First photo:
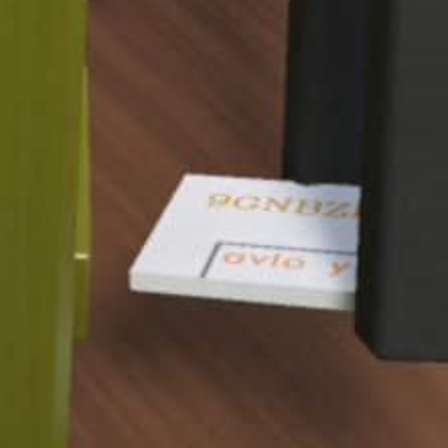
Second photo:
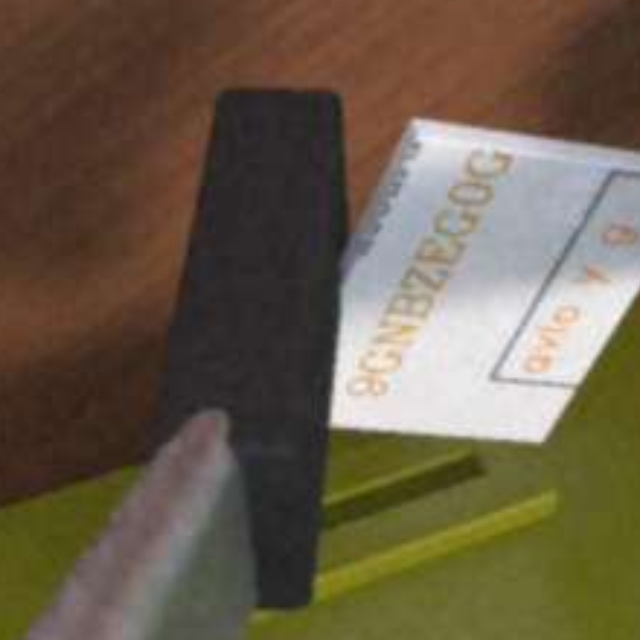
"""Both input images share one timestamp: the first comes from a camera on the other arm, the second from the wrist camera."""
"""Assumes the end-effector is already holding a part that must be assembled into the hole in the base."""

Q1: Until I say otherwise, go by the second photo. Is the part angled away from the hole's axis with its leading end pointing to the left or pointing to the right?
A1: Left
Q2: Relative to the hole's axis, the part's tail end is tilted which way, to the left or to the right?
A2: Right
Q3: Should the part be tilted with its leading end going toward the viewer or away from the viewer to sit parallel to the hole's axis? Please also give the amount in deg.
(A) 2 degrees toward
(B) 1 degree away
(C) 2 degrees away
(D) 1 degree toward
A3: A
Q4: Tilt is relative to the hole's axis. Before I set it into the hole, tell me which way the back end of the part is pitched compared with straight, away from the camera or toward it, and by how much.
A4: Toward the camera by 2°
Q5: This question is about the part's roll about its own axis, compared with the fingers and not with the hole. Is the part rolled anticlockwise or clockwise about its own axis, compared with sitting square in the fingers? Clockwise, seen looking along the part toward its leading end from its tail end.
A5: Anticlockwise
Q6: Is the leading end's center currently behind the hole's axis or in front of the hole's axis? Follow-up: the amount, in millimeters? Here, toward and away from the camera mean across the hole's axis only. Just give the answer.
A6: Behind, 2 mm
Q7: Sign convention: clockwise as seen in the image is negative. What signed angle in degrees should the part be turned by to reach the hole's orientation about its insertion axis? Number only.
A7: 14
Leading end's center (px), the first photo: (158, 229)
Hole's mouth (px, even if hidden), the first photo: (86, 195)
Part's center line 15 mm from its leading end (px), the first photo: (298, 240)
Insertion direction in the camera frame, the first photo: [-1.00, -0.02, 0.08]
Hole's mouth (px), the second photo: (349, 505)
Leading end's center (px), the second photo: (409, 423)
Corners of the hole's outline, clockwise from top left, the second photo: (206, 542), (470, 451), (484, 471), (217, 564)
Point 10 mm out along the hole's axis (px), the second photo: (351, 422)
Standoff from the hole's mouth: 8 mm
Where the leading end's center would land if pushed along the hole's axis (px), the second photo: (405, 486)
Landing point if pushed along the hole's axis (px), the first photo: (87, 226)
